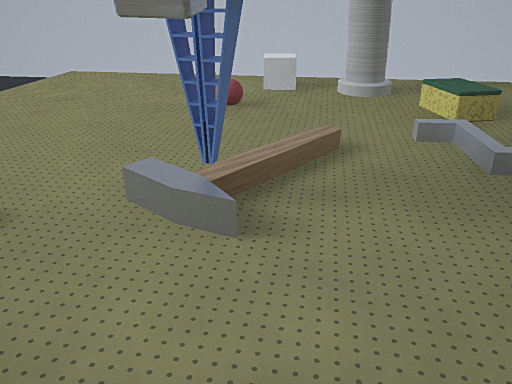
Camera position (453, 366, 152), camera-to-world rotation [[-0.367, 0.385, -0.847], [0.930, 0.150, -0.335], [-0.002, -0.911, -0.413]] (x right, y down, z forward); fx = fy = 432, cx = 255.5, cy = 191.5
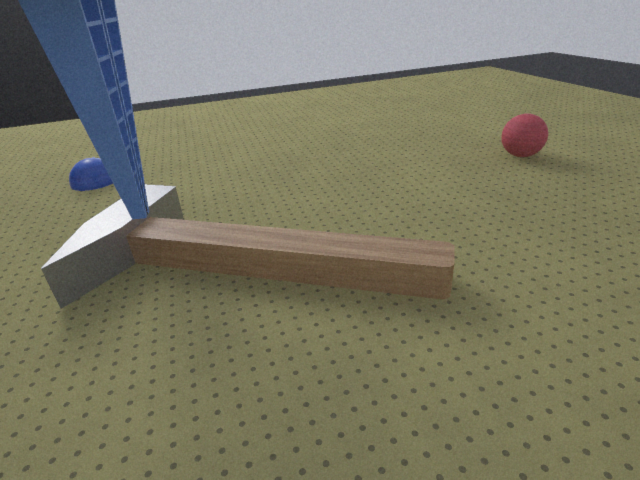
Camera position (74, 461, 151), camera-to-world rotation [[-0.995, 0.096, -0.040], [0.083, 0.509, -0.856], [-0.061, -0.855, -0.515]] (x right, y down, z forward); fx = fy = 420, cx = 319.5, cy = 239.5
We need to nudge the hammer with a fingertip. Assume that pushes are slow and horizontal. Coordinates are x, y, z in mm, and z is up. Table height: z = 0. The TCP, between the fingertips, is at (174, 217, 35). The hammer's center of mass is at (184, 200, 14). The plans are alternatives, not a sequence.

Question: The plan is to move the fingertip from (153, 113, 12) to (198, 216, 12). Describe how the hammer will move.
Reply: It slides, and turns counterclockwise by about 20° (seen from above).

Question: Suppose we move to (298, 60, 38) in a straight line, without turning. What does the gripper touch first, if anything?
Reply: Nothing

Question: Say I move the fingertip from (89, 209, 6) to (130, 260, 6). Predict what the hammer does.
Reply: It slides, and turns clockwise by about 30° (seen from above).

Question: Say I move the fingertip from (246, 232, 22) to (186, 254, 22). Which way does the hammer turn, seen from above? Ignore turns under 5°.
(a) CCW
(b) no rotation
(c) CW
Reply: a

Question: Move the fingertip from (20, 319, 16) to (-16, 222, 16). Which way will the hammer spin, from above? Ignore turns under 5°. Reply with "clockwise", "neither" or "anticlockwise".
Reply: anticlockwise

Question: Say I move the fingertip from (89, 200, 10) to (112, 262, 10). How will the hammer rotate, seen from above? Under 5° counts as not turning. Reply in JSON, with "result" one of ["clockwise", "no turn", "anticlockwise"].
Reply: {"result": "clockwise"}
